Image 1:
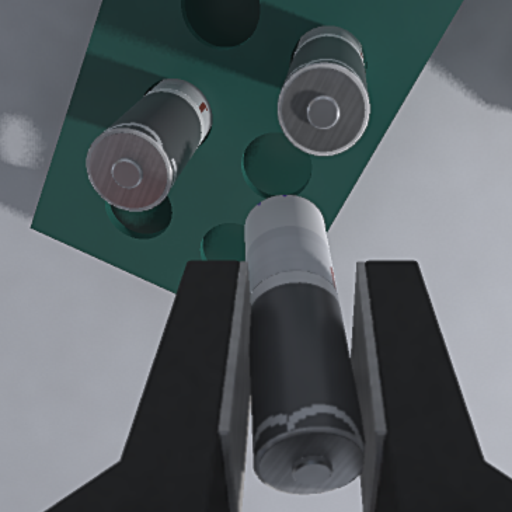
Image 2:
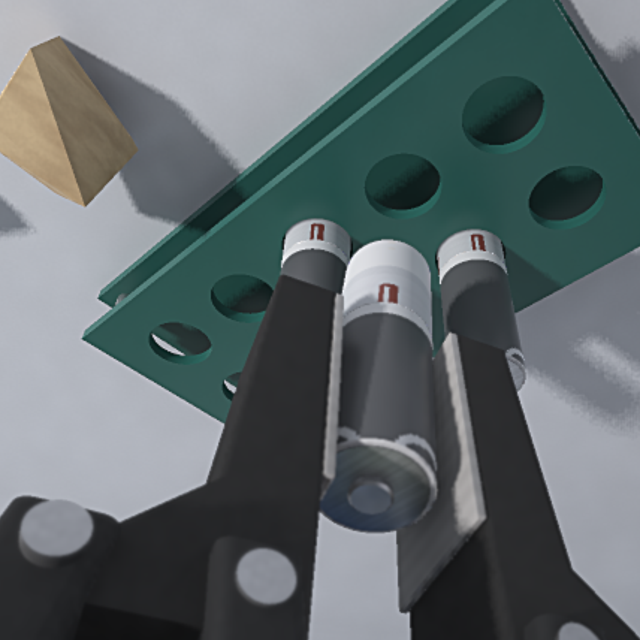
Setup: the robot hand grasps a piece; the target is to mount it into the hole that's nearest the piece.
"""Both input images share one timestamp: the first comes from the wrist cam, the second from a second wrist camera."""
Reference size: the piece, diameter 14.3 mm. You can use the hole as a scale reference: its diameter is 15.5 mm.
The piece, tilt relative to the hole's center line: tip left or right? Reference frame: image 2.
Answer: right
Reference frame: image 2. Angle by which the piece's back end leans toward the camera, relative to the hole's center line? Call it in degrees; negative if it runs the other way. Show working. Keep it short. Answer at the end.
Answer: If it were straight, the piece would be seen about 41° from end-on
It's seen about 28° from end-on
Its back end leans 41 - 28 = 13° toward the camera, so its tip points away from the camera
Final answer: 13
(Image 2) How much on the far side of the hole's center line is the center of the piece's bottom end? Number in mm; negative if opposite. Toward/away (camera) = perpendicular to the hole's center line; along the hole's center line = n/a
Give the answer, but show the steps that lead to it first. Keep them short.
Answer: Image 2: tip at (388, 277), hole at (403, 187)
Image 1: tip at (284, 227), hole at (276, 167)
Let g be the gap along the axis, d the offset away from image 2's camera, and s the offset to the right in image 2
s ≈ -3.3 mm
In image 2 it looks 14.7 mm out along the axis: 0.56 g + 0.83 d + 0.02 s = 14.7
In image 1 it looks 9.8 mm out along the axis: 0.33 g - 0.71 d + 0.62 s = 9.8
Solving: g = 30.3 mm, d = -2.6 mm
Final answer: -2.6
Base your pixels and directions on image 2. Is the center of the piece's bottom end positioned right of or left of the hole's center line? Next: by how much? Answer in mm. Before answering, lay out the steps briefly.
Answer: Tip at (388, 277), hole at (403, 187)
Gap along the axis ≈ 30.0 mm
Pushed straight in, it lands at (386, 177)
Its miss has a component of 16.4 px left
Scale that way ≈ 5.01 px/mm
Offset = 16.4 / 5.01 = 3.3 mm
Final answer: left, 3.3 mm
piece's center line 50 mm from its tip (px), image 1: (311, 465)
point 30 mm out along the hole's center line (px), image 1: (261, 222)
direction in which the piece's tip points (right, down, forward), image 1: [-0.09, -0.67, 0.74]
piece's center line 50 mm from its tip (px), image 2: (371, 491)
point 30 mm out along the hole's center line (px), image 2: (407, 288)
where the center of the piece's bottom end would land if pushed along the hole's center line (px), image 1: (295, 171)
